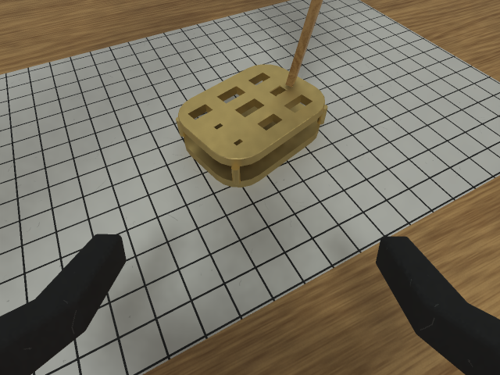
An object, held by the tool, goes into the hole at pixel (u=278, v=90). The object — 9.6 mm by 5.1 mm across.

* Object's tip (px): x=290, y=82
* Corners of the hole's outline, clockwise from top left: x=269, y=91, x=280, y=85, x=286, y=89, x=275, y=95
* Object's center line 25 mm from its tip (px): x=300, y=50
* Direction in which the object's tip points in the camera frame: [-0.15, 0.53, 0.84]
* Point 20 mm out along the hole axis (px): x=280, y=64
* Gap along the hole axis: 1.0 mm
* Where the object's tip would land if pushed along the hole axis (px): x=290, y=83
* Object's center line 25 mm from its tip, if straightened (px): x=294, y=48

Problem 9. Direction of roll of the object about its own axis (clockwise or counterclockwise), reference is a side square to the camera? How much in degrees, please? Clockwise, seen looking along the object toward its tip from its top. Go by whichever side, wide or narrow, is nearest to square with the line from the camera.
Can't tell exactly from this view: probably between 21° clockwise and 7° counterclockwise. A closer look or another angle would help.

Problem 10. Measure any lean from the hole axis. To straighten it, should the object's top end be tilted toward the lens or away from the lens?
Away from the lens, 3 degrees.

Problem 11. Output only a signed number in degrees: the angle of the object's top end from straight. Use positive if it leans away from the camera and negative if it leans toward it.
-3

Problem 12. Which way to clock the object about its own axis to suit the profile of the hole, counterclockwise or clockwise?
Clockwise

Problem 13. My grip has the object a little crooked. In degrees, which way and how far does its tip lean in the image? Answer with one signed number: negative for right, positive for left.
10°

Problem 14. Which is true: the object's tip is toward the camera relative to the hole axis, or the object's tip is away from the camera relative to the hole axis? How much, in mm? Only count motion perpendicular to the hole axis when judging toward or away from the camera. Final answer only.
Away, 9.5 mm

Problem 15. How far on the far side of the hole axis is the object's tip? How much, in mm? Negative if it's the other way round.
9.5
